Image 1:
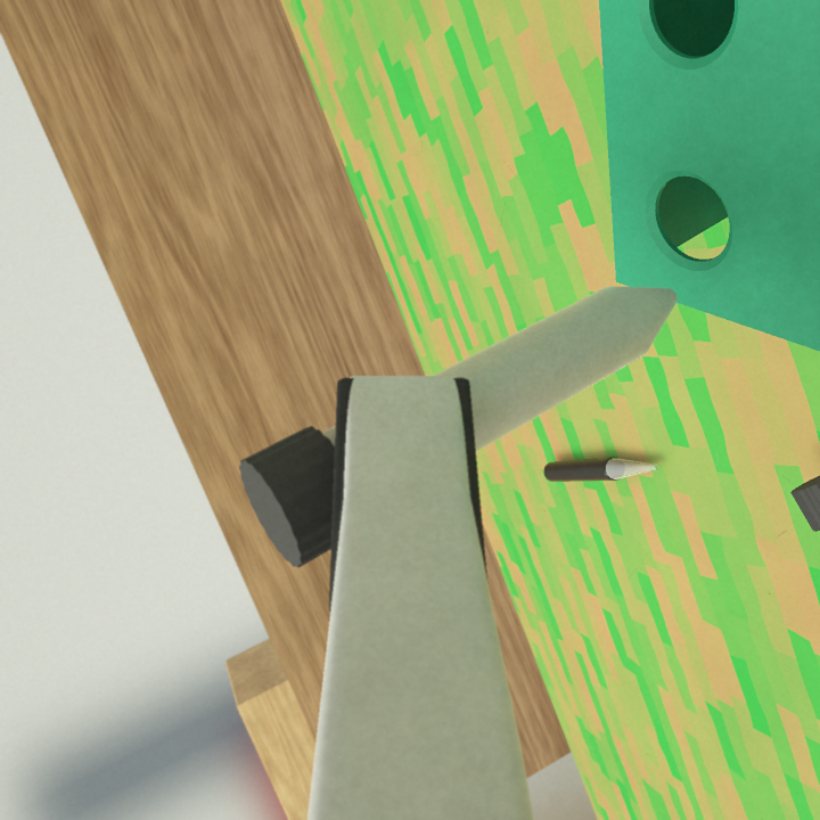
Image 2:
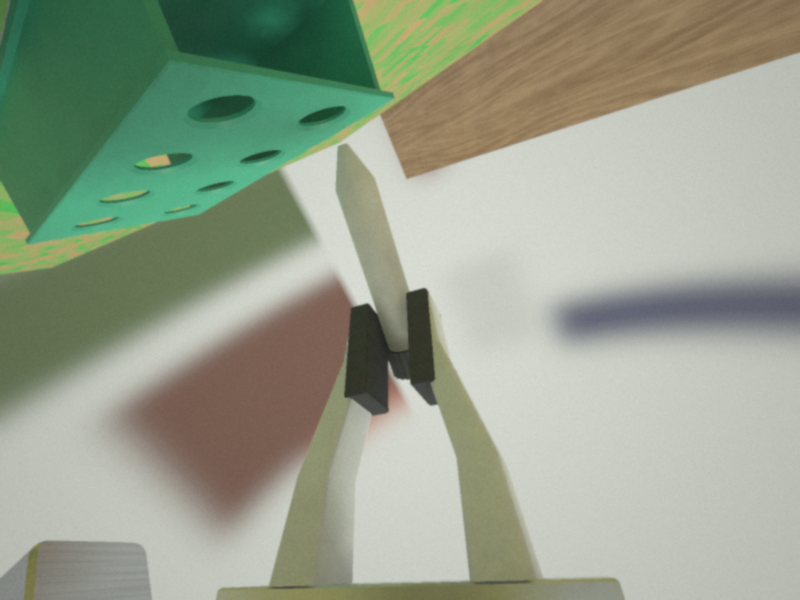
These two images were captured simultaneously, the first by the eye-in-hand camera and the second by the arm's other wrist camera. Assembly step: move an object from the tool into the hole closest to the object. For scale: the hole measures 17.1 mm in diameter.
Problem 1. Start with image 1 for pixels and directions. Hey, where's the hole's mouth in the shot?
[686, 222]
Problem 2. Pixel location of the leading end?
[669, 296]
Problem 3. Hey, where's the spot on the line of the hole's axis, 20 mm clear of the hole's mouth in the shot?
[614, 264]
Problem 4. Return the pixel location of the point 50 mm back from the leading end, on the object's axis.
[456, 412]
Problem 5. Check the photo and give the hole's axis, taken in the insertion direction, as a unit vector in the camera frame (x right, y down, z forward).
[0.79, -0.47, 0.40]
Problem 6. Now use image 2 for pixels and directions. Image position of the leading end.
[342, 145]
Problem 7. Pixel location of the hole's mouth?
[323, 119]
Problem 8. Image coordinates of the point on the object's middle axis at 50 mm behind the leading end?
[388, 286]
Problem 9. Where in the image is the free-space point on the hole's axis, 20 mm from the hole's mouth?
[343, 176]
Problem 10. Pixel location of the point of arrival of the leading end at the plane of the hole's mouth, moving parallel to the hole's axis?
[329, 106]
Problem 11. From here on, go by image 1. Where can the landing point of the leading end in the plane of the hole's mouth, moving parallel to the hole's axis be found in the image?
[711, 270]
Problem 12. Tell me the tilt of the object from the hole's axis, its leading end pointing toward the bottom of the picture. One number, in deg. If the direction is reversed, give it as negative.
+3
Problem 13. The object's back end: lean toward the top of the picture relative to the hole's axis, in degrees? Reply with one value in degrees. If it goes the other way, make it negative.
+3
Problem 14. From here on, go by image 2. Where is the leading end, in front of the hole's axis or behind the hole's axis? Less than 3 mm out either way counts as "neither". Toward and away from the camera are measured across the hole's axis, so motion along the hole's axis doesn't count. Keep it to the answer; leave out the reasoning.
In front
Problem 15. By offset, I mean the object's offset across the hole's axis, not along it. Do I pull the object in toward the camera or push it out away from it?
Push it out away from the camera, 9.8 mm.
